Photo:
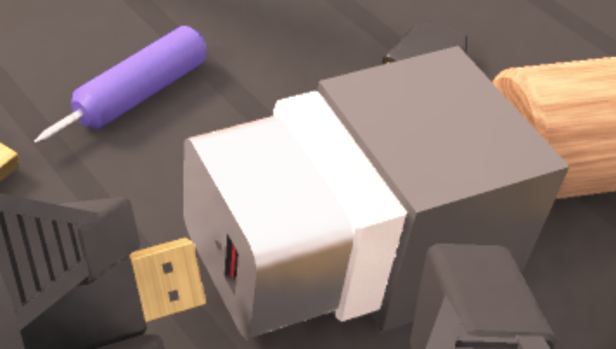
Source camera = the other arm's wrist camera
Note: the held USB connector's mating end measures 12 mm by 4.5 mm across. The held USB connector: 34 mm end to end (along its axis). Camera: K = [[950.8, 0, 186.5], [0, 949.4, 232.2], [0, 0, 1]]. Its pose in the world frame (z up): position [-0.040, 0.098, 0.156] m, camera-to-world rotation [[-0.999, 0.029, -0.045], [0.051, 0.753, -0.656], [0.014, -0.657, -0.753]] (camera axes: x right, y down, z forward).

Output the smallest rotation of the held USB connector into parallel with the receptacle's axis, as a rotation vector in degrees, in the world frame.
[0, 0, 0]
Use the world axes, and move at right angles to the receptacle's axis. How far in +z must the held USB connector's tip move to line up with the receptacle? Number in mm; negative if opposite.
-0.8
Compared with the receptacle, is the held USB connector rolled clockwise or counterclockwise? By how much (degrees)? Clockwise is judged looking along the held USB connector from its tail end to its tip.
36 deg counterclockwise
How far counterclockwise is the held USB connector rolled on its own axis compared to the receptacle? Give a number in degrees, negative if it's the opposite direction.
36
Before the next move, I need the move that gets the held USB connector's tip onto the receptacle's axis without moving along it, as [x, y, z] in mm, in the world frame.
[-0.2, 0.4, -0.8]
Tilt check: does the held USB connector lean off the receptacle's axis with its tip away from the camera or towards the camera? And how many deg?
0 deg
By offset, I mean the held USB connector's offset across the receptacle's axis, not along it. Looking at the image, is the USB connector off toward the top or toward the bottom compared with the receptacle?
It's off toward the top of the image.
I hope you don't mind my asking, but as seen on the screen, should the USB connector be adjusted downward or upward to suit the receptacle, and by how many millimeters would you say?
Downward, 0.9 mm
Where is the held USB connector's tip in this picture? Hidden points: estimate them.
[196, 270]
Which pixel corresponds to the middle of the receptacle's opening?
[231, 265]
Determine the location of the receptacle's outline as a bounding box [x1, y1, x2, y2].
[224, 232, 238, 296]
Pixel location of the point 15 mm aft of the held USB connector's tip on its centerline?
[117, 293]
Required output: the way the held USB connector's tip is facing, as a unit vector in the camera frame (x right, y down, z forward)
[0.93, -0.26, 0.25]
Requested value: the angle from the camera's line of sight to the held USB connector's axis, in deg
75
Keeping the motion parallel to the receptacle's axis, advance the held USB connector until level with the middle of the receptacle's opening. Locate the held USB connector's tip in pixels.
[230, 260]
